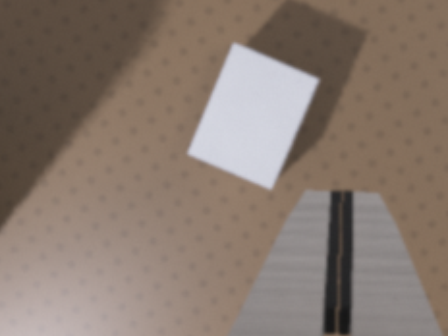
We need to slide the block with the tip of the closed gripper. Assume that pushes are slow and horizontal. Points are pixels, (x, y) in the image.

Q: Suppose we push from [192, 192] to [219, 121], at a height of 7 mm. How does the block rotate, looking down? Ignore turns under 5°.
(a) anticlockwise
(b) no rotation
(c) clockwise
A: c
